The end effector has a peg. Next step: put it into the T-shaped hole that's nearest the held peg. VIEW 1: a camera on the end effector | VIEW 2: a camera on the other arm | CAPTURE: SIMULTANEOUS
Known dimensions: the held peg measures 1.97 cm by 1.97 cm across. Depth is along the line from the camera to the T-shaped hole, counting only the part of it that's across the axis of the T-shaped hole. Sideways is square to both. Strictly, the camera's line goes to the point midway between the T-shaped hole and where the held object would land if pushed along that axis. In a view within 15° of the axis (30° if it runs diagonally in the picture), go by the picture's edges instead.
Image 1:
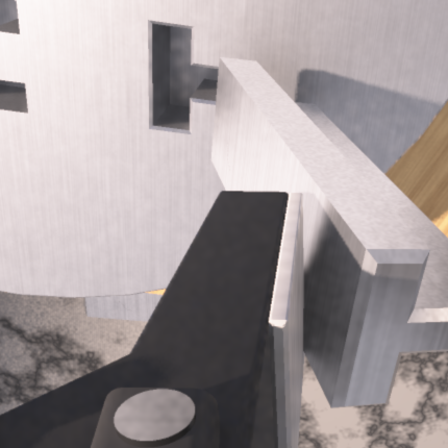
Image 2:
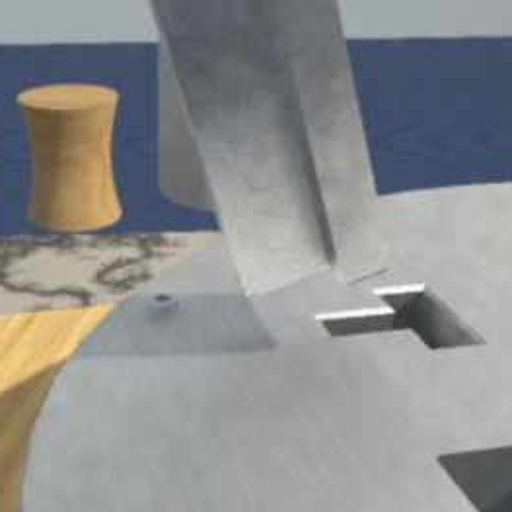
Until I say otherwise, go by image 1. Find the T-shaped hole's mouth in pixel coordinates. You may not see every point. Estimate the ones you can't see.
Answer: (201,84)

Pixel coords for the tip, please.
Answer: (263,112)

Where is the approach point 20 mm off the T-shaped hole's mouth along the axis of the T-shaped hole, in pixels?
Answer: (183,110)

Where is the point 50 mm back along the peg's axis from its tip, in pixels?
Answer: (347,221)

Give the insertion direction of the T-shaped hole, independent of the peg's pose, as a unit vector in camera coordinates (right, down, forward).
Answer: [0.00, -0.53, 0.85]

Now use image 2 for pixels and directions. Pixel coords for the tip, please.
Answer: (305,270)

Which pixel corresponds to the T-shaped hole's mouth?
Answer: (389,319)

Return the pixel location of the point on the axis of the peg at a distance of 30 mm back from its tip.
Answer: (252,71)

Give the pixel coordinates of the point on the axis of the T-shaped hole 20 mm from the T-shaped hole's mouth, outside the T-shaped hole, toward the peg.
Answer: (407,190)

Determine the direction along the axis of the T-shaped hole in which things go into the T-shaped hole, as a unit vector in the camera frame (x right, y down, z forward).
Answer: [0.01, 0.83, 0.55]

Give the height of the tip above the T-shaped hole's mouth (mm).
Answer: 9 mm

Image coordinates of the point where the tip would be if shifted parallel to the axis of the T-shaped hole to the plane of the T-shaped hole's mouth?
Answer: (300,322)

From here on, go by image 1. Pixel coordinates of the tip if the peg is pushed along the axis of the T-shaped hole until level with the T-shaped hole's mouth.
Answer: (267,101)

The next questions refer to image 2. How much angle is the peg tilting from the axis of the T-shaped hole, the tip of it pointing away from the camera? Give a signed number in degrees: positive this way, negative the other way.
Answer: 8

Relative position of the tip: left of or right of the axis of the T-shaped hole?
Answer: left

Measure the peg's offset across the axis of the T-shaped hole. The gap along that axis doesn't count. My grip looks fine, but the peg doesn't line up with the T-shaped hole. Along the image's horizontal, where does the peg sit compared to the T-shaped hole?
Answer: To the left of it.

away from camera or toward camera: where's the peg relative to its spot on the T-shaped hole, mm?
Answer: toward camera, 4 mm

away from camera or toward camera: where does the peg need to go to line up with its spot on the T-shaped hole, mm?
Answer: away from camera, 4 mm

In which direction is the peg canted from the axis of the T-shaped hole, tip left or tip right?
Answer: right

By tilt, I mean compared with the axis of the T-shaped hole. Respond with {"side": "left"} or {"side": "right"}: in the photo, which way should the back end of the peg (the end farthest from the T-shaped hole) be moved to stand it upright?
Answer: {"side": "right"}

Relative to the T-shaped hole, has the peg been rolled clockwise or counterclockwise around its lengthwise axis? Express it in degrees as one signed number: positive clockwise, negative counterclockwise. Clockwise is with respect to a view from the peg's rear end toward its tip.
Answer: 2

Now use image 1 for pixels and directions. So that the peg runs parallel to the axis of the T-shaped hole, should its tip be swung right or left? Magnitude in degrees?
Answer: right, 17°
